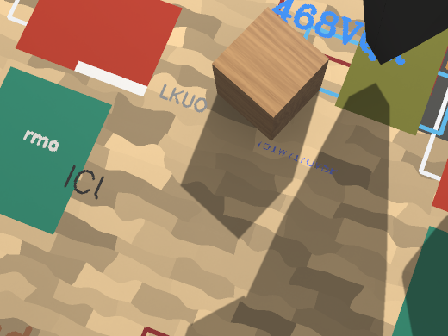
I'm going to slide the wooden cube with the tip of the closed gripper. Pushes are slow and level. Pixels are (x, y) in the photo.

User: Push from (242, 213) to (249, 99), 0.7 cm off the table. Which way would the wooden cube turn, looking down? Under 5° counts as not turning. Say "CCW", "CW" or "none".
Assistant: CW
